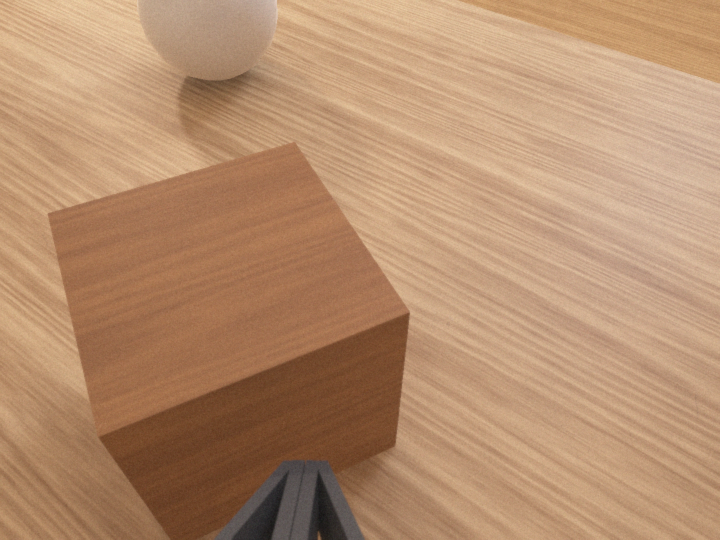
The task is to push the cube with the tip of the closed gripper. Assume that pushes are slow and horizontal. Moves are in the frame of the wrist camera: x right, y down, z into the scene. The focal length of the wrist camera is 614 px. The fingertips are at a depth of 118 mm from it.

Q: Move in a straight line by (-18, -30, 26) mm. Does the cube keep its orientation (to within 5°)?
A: Yes.

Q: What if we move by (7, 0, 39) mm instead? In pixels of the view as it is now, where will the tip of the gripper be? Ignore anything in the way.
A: (345, 436)

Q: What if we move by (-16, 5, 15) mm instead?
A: (239, 490)

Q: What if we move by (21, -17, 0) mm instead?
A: (414, 399)

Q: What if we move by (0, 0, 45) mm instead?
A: (320, 429)

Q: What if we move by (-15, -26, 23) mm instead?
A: (250, 339)
